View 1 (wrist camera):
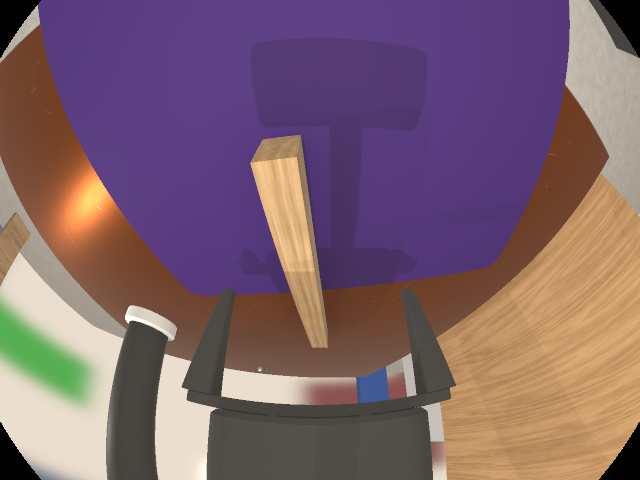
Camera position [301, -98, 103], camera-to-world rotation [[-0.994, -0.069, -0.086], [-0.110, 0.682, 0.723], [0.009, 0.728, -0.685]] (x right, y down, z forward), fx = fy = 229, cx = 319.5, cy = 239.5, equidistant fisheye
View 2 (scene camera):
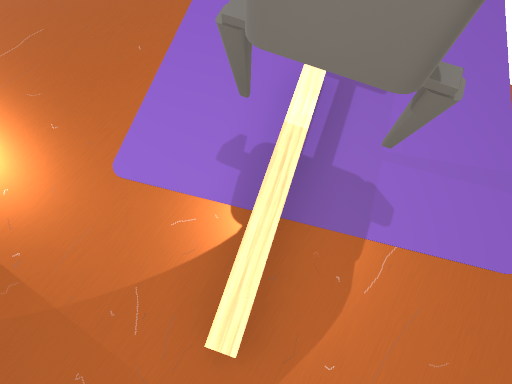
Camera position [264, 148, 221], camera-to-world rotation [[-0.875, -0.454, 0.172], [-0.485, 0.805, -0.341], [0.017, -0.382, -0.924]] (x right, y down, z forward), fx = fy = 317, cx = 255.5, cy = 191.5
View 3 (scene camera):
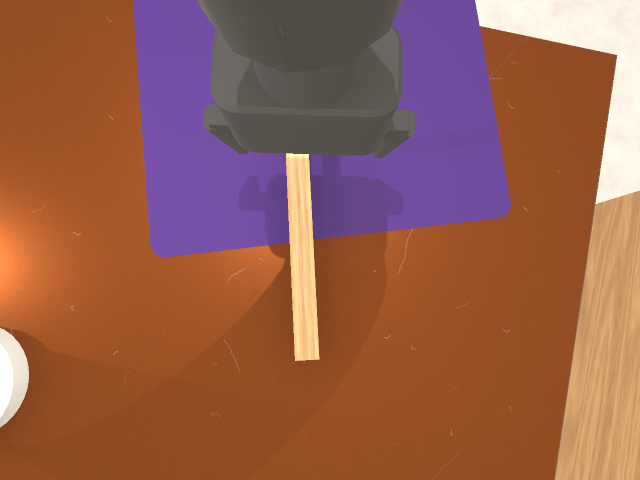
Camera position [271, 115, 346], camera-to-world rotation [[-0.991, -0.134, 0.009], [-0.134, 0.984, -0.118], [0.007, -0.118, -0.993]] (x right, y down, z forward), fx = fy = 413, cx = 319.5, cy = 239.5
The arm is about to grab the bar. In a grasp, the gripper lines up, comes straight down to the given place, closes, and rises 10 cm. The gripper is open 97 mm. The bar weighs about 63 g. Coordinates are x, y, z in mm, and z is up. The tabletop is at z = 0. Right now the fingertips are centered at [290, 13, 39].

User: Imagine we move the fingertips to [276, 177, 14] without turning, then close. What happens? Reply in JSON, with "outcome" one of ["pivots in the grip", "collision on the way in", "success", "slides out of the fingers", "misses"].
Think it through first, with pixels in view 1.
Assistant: Open fingertips: [276, 339] and [354, 339]
Their height above the table: 14 mm
Way in: clear.
Between the pads: nothing. They close 4 mm to the side of it.
Answer: {"outcome": "misses"}

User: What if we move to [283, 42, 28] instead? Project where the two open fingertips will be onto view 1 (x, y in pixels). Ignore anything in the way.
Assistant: [254, 299] and [390, 298]

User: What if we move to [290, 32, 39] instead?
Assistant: [240, 305] and [390, 305]
